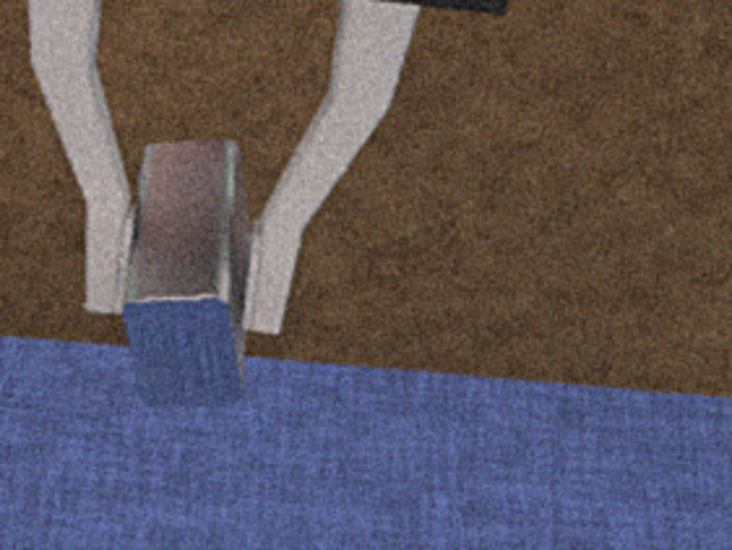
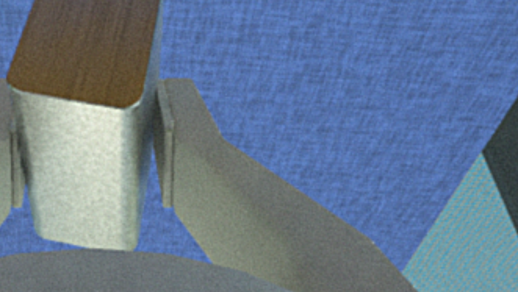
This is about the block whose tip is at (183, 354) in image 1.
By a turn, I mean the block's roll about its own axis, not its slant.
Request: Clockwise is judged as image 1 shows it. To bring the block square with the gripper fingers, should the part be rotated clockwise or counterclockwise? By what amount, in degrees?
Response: Clockwise, 12.0°

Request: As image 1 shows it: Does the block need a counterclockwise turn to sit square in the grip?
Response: No

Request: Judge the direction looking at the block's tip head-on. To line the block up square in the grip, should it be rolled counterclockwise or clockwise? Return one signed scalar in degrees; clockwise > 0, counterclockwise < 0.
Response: +12.0
